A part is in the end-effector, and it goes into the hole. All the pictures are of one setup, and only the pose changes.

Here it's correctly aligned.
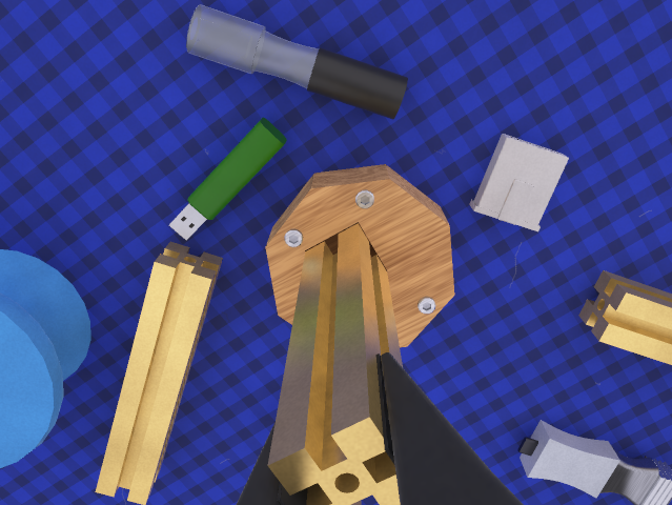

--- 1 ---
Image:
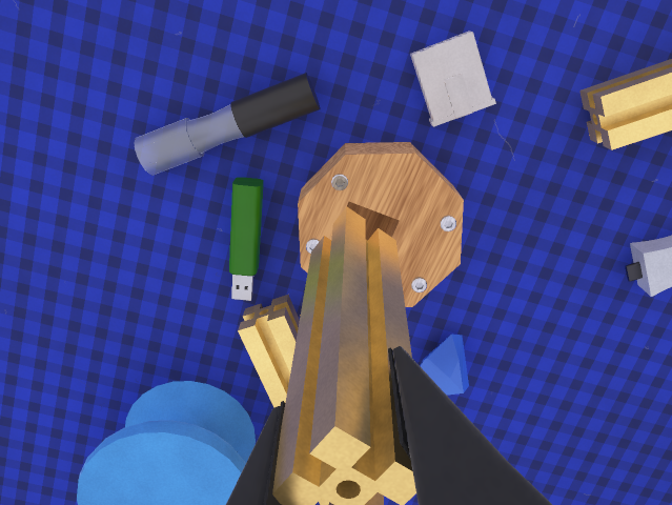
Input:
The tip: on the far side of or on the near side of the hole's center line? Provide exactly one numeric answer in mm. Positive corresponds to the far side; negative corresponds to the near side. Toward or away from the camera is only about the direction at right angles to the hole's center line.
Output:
-6.2

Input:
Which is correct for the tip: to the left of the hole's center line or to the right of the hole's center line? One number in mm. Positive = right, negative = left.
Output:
-4.0

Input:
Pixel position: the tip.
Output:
[353, 246]

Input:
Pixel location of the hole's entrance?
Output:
[364, 235]

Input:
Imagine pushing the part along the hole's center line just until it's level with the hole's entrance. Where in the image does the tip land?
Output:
[352, 220]

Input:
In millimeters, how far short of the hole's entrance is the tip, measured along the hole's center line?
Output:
27.4 mm

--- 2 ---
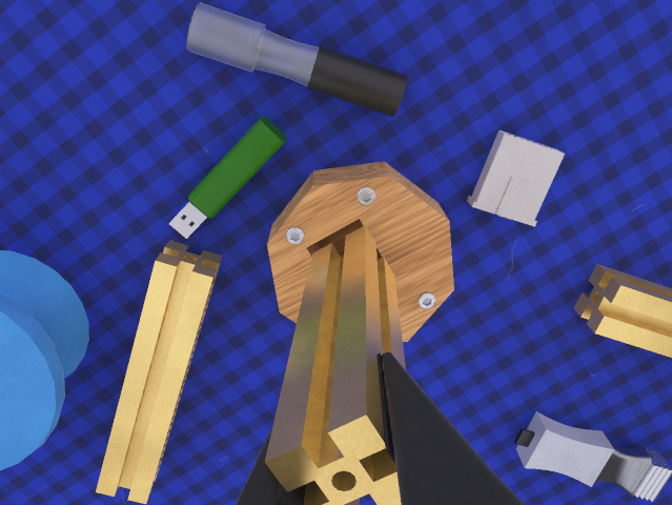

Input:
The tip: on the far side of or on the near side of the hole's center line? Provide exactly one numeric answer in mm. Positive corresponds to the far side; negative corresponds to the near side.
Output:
1.3

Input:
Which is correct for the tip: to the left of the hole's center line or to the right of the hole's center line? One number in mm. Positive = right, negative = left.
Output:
1.8

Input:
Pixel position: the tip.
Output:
[353, 264]

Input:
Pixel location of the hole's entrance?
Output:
[347, 257]

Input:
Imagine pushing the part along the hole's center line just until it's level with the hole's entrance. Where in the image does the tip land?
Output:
[353, 260]

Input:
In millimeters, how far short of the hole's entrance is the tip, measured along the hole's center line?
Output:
2.7 mm

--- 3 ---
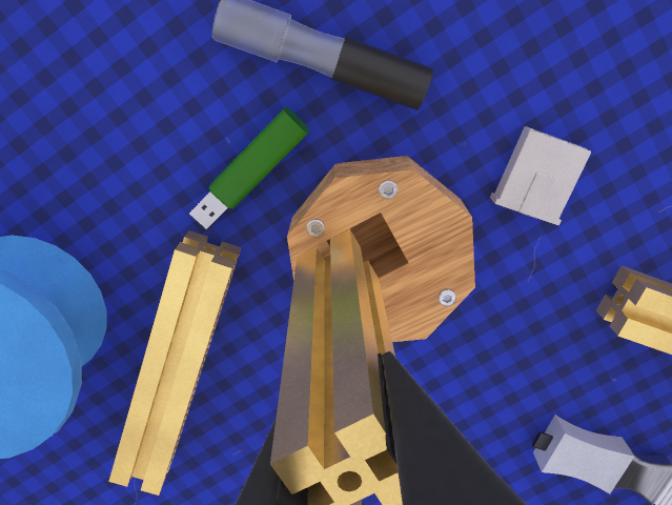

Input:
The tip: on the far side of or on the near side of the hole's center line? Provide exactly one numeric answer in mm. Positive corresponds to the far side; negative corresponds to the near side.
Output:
4.7

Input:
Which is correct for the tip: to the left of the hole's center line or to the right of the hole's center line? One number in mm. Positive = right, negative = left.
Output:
-10.1

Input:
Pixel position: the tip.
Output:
[337, 267]

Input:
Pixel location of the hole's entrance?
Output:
[367, 252]

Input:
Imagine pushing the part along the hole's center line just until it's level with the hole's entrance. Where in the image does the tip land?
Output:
[338, 266]

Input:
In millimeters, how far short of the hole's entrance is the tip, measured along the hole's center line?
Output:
1.3 mm

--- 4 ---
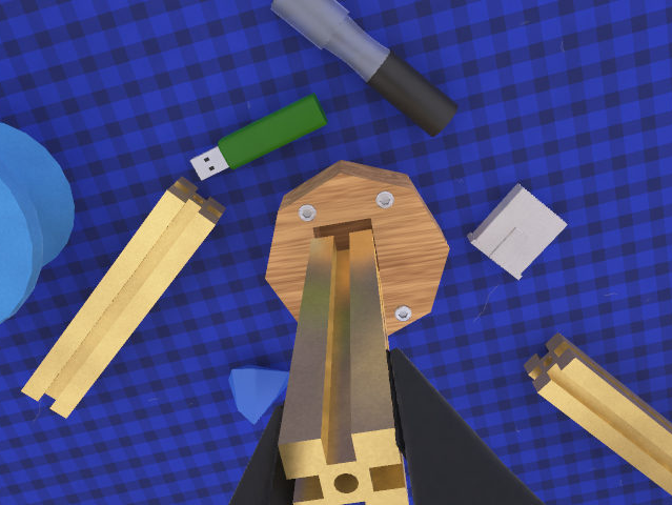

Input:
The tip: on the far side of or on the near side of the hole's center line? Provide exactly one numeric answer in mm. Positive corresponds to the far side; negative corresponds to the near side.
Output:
0.2

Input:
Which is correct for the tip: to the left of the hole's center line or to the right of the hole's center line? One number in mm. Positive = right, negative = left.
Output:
0.0

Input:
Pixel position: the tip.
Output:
[346, 262]

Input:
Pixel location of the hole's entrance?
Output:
[346, 249]

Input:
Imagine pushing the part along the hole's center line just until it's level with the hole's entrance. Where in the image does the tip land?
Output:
[346, 250]

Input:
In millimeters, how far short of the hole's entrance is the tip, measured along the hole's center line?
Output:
11.0 mm

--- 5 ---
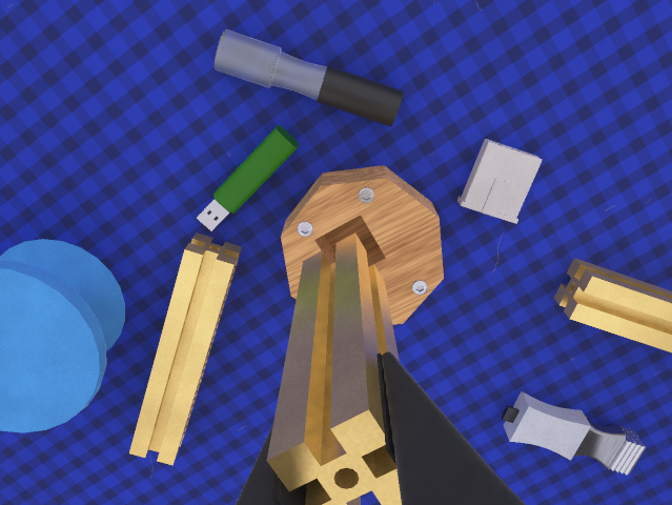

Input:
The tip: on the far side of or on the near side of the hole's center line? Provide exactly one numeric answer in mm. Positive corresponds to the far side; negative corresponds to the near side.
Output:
-4.2

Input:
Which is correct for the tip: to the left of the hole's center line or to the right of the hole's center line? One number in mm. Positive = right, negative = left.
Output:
-2.3

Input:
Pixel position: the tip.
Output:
[344, 271]

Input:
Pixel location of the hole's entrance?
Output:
[350, 249]

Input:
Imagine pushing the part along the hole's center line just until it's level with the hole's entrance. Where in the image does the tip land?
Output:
[344, 238]

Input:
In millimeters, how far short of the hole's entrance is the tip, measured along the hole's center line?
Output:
32.5 mm
